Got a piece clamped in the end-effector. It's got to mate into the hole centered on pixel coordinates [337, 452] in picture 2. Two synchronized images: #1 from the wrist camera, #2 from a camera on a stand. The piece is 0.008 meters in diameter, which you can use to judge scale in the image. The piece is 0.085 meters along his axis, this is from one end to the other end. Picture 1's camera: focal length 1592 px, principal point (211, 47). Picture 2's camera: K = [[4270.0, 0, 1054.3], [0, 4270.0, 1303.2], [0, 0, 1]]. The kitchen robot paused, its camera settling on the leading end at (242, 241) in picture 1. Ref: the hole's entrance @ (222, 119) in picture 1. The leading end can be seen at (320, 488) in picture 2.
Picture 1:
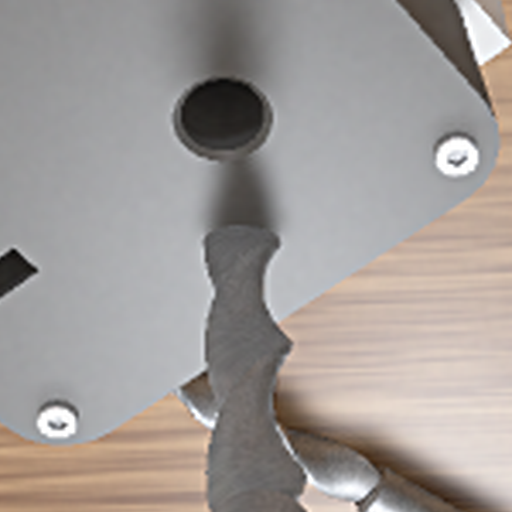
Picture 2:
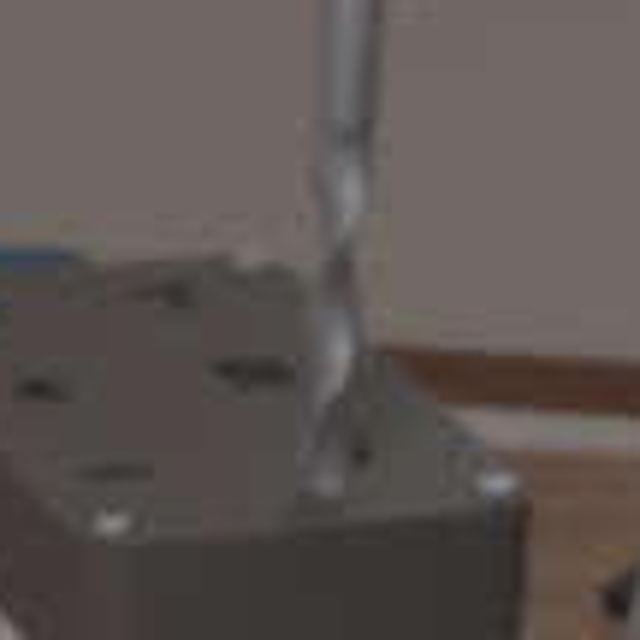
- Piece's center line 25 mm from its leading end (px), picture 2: (333, 298)
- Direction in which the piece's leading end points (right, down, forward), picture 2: [-0.13, 0.91, 0.39]
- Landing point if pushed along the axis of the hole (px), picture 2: (320, 492)
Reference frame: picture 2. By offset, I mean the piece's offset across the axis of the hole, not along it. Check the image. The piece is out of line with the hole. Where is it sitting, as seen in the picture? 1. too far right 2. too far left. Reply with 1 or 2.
2
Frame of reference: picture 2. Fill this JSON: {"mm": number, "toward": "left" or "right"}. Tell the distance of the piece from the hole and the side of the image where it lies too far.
{"mm": 2.2, "toward": "left"}
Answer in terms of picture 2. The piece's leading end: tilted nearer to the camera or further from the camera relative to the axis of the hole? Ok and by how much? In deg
8.7° nearer
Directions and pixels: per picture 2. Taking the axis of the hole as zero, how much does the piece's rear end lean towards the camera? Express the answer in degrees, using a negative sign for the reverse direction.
-8.7
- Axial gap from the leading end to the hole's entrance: 0.4 mm
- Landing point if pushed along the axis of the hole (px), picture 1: (242, 238)
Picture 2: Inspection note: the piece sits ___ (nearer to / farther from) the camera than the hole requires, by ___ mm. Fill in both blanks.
Nearer to, 14.3 mm
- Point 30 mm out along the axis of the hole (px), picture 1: (230, 313)
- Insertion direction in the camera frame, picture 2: [-0.12, 0.84, 0.53]
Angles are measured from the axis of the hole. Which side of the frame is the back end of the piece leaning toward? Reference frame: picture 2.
Right
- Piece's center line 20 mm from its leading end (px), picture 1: (248, 343)
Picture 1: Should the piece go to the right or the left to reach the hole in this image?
The left
